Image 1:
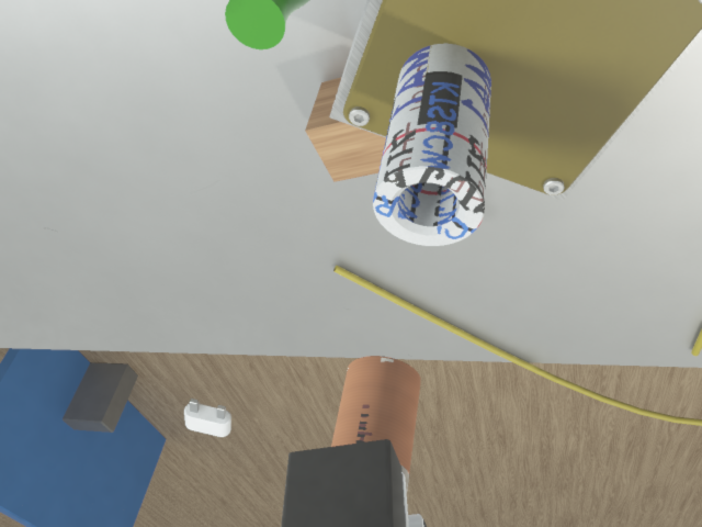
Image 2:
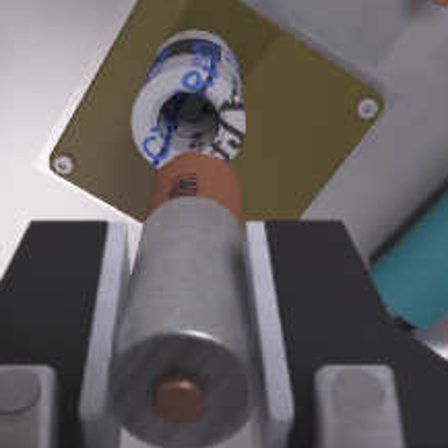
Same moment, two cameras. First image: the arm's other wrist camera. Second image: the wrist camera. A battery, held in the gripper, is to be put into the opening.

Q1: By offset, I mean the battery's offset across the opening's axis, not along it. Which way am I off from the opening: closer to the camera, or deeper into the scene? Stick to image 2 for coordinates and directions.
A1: Closer to the camera.

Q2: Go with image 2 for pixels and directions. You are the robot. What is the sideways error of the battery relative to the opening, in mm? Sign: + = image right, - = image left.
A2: +2.8 mm
